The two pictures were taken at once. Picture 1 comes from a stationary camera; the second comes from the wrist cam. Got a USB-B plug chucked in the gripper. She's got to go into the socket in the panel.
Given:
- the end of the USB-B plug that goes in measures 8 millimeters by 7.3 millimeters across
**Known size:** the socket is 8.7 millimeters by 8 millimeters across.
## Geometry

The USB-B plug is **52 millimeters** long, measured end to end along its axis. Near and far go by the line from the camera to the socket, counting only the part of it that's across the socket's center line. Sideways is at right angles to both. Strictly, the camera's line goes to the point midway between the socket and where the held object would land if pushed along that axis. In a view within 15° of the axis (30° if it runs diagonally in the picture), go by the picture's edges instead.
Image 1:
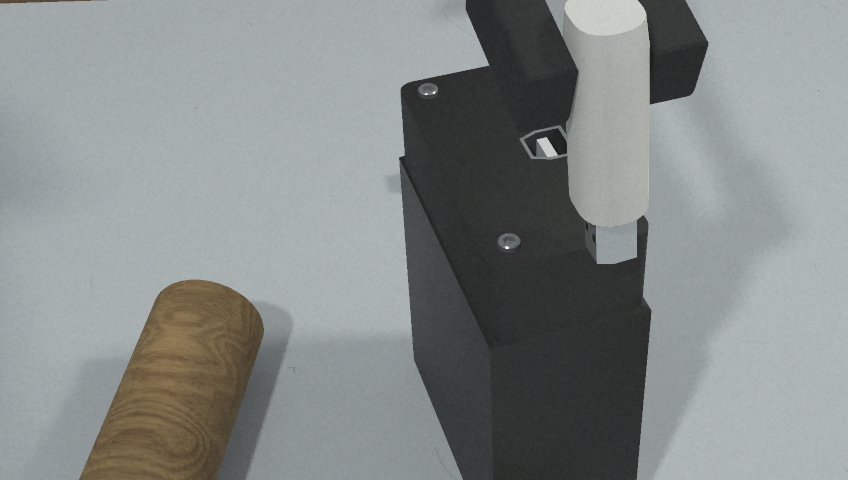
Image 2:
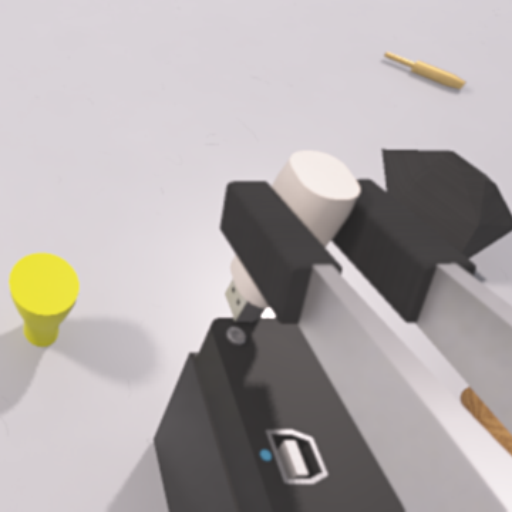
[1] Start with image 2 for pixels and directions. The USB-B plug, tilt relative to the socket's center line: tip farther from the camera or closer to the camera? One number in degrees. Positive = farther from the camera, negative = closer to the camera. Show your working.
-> If it were straight, the USB-B plug would be seen about 36° from end-on
It's seen about 39° from end-on
Its top leans 39 - 36 = 3° farther from the camera, so its tip points closer to the camera
=> -3

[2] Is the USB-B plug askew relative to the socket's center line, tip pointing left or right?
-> left

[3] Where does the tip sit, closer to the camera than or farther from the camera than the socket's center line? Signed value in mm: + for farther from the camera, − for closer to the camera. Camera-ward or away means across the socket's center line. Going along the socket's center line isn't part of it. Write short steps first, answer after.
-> Image 2: tip at (242, 308), socket at (297, 456)
Image 1: tip at (609, 249), socket at (547, 144)
Let g be the gap along the axis, d the offset away from image 2's camera, and s the offset to the right in image 2
s ≈ -24.3 mm
In image 2 it looks 18.1 mm out along the axis: 0.49 g + 0.86 d + 0.14 s = 18.1
In image 1 it looks -19.3 mm out along the axis: 0.8 g - 0.55 d + 0.25 s = -19.3
Solving: g = 0.5 mm, d = 24.7 mm
=> 24.7

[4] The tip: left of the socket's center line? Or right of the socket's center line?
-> left
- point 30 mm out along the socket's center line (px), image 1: (549, 16)
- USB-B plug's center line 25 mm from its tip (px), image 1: (607, 143)
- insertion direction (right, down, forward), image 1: [0.05, 0.75, 0.66]
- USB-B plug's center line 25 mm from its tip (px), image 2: (276, 251)
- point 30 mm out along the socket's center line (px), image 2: (350, 396)
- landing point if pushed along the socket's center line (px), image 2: (242, 308)
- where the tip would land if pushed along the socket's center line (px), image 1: (609, 251)

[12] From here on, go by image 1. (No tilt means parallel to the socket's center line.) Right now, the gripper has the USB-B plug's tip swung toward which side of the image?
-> Right

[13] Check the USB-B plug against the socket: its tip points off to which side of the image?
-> Right

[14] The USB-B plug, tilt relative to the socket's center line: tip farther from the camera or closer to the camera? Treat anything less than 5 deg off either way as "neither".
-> neither

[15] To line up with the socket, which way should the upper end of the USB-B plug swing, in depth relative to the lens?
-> Away from the lens

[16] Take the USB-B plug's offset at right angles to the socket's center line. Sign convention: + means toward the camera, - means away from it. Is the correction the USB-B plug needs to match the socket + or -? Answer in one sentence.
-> The correction is -.

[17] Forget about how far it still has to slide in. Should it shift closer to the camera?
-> No
